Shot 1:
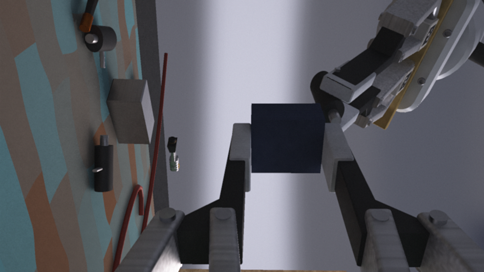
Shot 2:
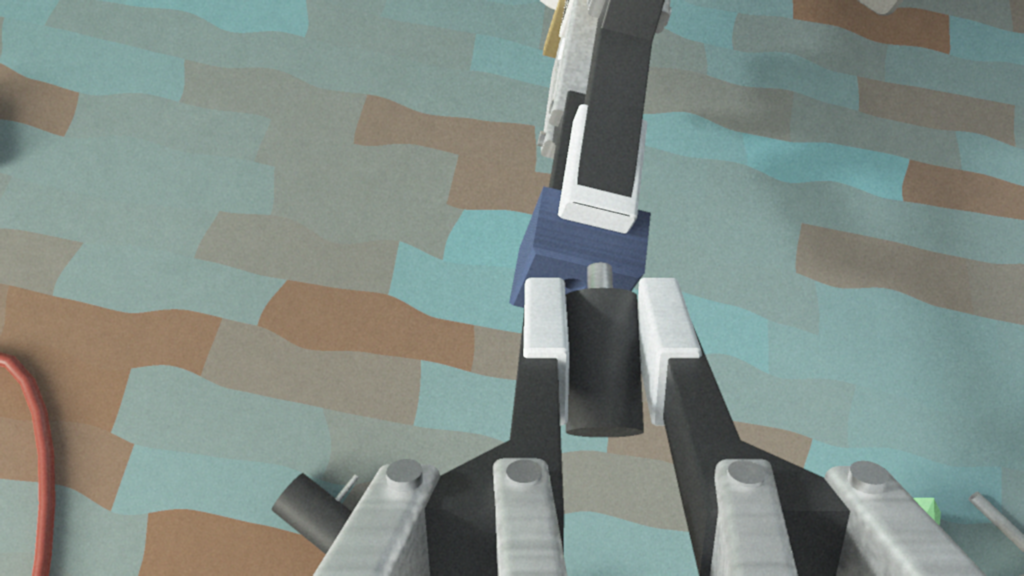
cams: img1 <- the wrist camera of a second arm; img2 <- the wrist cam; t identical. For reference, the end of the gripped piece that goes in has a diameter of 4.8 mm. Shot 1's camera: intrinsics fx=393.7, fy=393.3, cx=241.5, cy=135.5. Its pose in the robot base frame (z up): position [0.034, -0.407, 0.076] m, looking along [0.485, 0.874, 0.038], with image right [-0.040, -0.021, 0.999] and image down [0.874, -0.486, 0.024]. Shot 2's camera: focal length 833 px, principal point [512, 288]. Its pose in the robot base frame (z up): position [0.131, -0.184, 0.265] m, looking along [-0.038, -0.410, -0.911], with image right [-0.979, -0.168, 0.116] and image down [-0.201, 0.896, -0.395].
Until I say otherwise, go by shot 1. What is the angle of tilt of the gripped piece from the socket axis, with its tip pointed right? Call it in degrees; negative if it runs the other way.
2
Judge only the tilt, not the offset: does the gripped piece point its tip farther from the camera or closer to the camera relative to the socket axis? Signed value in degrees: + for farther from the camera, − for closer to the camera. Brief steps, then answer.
Tip at [336, 121]
30 mm back along its center line: [321, 85]
If it were straight, that would be at [325, 94]
The difference has a component of 10.5 px closer to the camera
At about 1.85 px/mm, that's 10.5 / 1.85 = 5.7 mm
Its back end leans asin(5.7 / 30) = 11° that way, so its tip points farther from the camera
So: 11
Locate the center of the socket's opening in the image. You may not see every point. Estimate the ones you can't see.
[293, 129]
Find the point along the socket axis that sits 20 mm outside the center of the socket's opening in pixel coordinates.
[289, 109]
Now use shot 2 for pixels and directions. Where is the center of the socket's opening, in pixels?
[574, 284]
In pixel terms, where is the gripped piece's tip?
[599, 267]
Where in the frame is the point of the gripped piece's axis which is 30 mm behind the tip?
[604, 421]
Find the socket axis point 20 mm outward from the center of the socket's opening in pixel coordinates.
[561, 369]
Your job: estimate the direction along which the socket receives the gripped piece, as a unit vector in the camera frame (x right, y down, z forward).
[0.16, -0.87, 0.46]
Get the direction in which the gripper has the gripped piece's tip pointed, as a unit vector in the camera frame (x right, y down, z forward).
[0.01, -0.93, 0.36]
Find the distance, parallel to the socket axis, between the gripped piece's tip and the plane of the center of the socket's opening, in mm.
5.3 mm
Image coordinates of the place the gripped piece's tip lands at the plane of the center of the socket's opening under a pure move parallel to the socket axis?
[602, 243]
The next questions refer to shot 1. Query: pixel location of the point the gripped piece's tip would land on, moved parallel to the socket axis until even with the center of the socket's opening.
[338, 127]
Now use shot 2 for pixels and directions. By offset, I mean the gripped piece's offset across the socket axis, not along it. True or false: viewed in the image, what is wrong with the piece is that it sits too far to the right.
True
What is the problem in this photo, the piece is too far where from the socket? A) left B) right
B
